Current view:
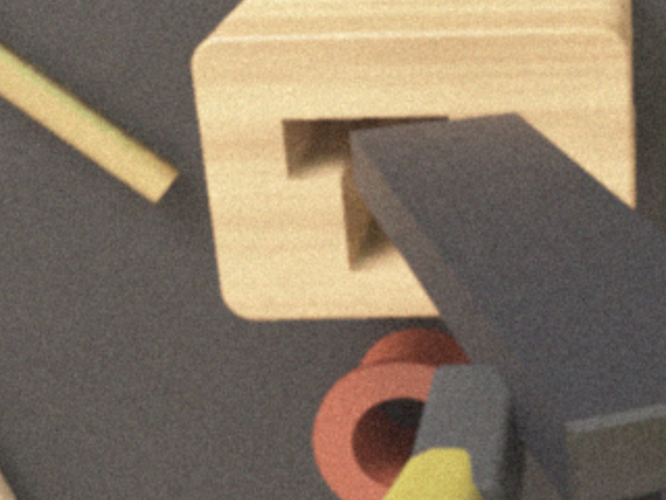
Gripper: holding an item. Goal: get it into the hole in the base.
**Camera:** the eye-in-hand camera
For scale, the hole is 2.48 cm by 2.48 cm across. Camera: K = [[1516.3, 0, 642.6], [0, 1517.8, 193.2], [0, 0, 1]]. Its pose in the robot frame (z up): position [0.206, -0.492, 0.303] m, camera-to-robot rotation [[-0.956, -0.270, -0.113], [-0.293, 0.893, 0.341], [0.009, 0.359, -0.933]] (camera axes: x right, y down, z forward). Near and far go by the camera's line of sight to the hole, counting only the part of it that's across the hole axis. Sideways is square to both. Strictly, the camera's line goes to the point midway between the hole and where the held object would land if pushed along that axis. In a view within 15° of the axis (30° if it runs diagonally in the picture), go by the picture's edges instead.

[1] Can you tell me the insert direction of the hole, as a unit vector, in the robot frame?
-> [0.00, 0.00, -1.00]
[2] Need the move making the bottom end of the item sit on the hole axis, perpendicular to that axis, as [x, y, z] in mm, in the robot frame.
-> [10.1, 8.8, 0.0]
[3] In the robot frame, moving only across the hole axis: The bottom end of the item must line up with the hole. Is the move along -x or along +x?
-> +x
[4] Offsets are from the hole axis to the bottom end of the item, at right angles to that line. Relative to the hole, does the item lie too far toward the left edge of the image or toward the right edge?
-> It lies too far toward the right edge.
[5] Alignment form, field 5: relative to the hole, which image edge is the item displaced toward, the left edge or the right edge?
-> Right edge
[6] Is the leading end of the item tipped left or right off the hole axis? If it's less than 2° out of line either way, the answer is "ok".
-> left
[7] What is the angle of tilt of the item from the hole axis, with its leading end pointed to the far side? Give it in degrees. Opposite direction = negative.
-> 12
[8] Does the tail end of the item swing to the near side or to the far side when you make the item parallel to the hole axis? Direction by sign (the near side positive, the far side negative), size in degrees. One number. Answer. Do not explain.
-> -12
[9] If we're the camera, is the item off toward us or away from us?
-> toward us
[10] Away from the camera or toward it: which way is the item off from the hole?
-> toward
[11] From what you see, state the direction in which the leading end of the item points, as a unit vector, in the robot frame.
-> [0.31, 0.16, -0.94]
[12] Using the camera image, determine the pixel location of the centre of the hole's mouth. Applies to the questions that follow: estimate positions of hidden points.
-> (372, 195)
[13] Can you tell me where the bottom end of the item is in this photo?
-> (439, 200)
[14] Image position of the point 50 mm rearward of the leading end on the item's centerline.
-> (543, 327)
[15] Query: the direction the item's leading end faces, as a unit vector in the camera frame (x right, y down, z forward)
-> [-0.35, -0.27, 0.90]
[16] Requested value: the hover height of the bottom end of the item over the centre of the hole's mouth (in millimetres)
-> 16 mm
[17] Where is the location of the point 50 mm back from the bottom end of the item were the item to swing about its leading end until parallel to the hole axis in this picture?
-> (385, 368)
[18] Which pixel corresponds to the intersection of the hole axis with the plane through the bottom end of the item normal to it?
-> (354, 237)
